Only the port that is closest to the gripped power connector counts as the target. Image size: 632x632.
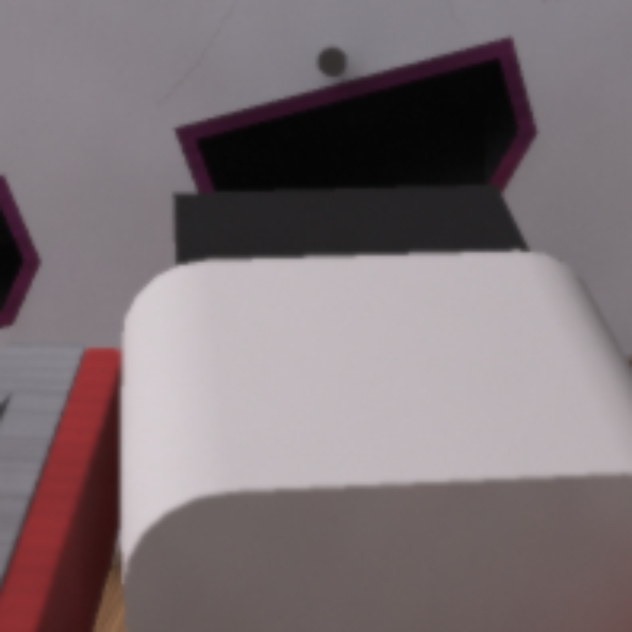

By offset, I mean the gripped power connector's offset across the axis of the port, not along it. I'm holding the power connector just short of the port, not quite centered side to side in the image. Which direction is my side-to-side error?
Leftward.
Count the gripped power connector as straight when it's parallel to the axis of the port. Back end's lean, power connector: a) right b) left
a
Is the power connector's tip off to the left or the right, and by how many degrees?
The left, 10°
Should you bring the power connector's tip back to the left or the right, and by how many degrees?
The right, 10°
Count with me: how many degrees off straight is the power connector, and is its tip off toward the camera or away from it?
2 degrees, away from the camera.
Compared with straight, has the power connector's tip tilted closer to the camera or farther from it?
Farther from the camera.
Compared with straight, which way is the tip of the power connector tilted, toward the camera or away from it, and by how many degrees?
Away from the camera, 2°
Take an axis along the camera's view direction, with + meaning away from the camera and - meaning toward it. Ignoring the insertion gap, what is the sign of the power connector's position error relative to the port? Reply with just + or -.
+
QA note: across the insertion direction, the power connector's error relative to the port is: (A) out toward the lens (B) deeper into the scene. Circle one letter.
B
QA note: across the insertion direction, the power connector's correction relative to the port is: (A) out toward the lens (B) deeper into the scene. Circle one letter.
A
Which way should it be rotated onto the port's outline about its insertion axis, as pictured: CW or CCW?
CCW
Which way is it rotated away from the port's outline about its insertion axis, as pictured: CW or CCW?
CW
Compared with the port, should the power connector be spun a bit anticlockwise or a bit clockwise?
anticlockwise
